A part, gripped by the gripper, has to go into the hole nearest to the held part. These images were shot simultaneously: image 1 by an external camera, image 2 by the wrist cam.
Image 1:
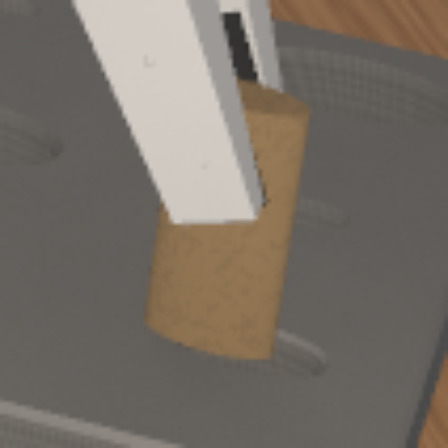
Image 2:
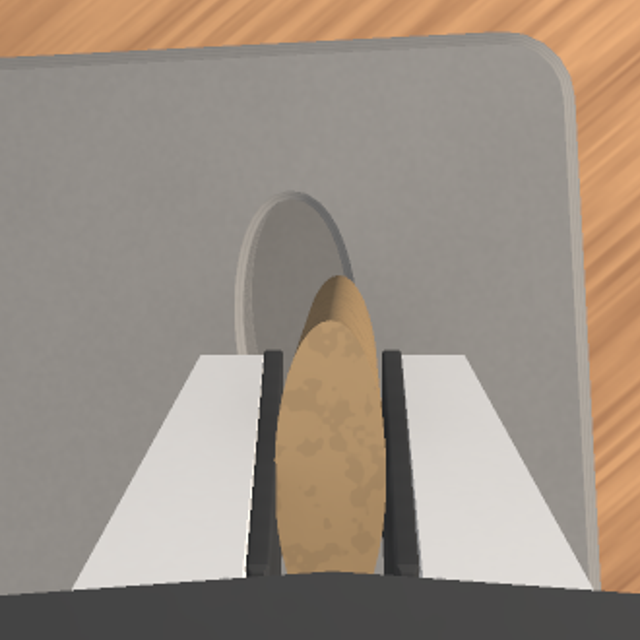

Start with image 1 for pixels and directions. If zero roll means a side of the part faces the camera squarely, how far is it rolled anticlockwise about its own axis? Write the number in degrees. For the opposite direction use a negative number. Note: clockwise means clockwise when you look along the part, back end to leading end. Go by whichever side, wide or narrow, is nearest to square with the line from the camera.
-11
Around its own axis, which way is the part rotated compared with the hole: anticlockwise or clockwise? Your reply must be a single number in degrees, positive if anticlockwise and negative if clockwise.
-3
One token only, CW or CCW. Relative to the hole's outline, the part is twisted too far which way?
CW
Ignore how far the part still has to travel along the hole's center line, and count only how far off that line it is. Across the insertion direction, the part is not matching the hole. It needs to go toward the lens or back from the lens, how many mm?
Back from the lens, 2.8 mm.
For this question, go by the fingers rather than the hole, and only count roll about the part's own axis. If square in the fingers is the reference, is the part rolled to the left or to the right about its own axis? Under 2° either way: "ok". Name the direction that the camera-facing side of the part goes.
ok
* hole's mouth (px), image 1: [249, 346]
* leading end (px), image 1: [208, 336]
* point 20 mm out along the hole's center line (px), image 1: [265, 233]
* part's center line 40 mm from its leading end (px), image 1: [242, 104]
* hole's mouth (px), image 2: [296, 320]
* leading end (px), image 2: [338, 383]
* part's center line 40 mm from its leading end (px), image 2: [330, 469]
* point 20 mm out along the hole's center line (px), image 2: [288, 346]
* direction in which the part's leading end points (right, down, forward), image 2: [0.02, 0.01, 1.00]
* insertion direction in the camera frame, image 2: [0.01, 0.01, 1.00]
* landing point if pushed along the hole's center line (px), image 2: [338, 379]
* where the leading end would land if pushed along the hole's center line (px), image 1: [206, 351]
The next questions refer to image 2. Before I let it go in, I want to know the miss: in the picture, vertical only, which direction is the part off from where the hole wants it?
Down
